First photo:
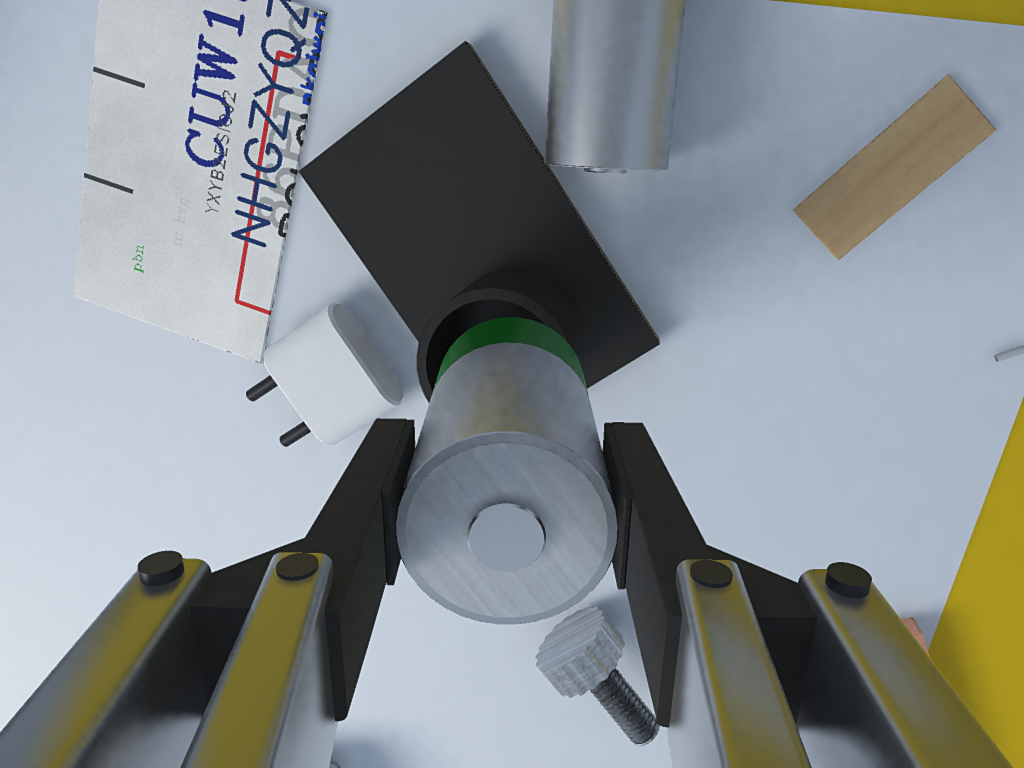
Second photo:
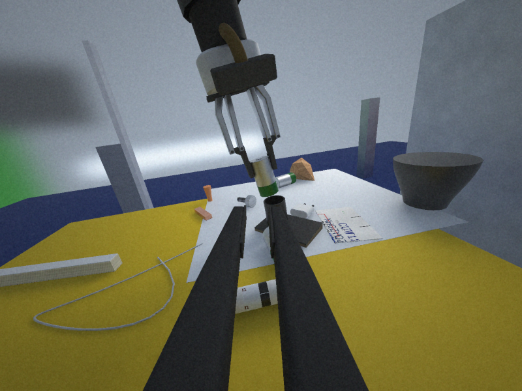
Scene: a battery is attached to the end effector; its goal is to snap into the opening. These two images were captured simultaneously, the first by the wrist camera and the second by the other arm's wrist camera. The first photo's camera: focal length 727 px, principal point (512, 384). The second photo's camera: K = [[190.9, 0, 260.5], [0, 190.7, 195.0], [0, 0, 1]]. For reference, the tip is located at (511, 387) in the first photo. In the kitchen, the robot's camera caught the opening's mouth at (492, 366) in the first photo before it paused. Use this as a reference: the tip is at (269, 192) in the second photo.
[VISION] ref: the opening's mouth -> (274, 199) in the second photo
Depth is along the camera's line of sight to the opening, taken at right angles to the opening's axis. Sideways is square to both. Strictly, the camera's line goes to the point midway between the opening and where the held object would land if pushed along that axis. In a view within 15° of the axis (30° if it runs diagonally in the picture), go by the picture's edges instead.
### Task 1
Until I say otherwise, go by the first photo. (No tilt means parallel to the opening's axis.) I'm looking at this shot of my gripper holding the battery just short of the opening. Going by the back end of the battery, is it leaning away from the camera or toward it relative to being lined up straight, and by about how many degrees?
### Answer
Away from the camera, 2°

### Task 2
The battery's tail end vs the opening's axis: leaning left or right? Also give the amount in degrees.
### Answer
Right, 8°

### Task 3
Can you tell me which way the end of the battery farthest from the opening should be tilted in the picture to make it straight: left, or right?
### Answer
Left

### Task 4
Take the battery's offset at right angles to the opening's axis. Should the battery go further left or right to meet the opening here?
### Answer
left

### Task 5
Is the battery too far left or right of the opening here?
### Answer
right
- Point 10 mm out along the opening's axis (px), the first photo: (486, 377)
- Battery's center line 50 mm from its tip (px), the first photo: (507, 497)
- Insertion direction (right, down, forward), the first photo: [0.11, -0.26, 0.96]
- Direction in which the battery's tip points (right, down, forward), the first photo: [0.01, -0.35, 0.94]
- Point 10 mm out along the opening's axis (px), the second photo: (273, 194)
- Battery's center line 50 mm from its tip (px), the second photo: (260, 165)
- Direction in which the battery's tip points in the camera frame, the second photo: [0.29, 0.89, 0.35]
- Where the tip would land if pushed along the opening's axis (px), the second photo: (270, 200)
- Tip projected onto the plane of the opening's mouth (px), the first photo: (518, 370)
